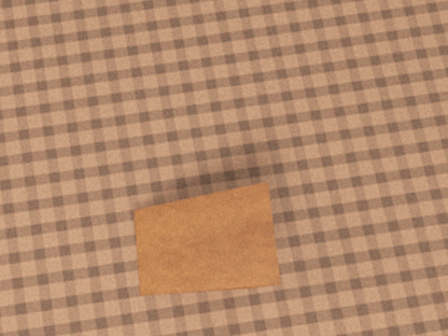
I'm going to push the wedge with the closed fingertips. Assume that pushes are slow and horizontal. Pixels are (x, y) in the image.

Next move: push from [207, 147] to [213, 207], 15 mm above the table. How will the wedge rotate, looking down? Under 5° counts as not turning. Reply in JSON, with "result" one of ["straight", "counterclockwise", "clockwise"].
{"result": "straight"}
